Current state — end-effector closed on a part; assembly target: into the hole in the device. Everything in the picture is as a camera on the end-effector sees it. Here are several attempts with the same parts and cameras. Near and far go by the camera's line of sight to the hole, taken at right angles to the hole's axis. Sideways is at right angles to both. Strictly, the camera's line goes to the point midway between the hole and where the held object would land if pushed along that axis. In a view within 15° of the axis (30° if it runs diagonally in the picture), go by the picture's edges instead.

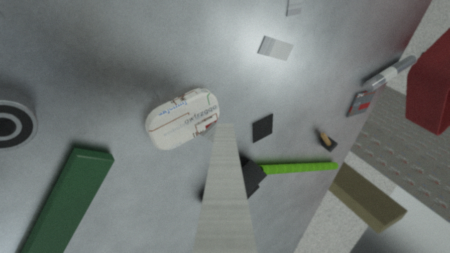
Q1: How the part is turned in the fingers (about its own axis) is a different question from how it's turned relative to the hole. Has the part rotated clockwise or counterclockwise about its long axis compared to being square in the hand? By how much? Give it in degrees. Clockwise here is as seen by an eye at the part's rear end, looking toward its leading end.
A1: 26 degrees counterclockwise

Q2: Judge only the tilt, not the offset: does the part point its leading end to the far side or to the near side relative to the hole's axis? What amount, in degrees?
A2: 18 degrees to the far side

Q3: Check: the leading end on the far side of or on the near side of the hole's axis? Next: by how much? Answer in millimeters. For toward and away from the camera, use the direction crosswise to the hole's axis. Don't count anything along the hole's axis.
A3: 3 mm to the far side

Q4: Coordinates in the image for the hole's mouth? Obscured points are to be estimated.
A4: (204, 121)

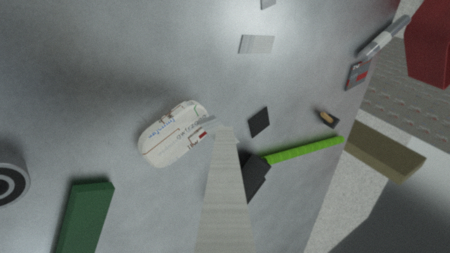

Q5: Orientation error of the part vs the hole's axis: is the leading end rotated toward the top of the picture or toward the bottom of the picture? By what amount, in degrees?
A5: 4 degrees up

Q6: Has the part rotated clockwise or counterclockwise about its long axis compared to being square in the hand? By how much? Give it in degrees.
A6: 0 degrees

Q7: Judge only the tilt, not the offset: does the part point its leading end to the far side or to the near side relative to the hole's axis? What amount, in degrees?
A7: 2 degrees to the far side

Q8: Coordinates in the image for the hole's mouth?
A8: (196, 132)

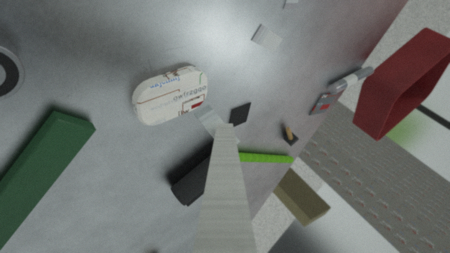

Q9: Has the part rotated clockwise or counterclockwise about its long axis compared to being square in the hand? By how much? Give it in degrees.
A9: 4 degrees counterclockwise

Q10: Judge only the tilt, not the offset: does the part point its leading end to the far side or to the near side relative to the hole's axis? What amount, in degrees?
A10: 22 degrees to the near side

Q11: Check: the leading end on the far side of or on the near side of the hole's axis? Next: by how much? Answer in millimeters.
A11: 5 mm to the near side

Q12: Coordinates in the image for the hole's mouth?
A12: (191, 100)

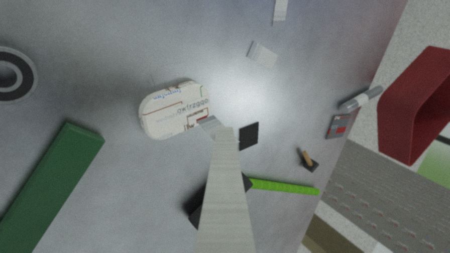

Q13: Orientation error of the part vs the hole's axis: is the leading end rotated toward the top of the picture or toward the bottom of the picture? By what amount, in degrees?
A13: 7 degrees up

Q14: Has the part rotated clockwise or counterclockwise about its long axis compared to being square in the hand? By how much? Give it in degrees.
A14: 0 degrees

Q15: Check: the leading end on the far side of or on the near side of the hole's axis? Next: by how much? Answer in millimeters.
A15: 2 mm to the near side

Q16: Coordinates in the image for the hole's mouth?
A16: (195, 114)

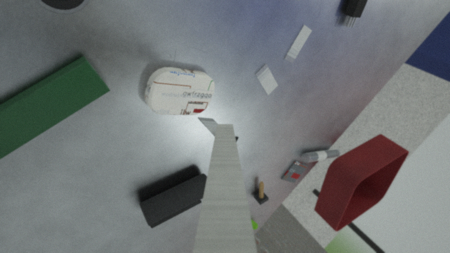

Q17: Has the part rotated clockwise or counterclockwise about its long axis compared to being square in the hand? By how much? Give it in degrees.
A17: 28 degrees clockwise

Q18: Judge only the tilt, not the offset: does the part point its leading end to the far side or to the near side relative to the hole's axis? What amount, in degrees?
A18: 0 degrees

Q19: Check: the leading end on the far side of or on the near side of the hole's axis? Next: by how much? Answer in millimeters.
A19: 5 mm to the near side

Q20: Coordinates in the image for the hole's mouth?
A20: (195, 103)
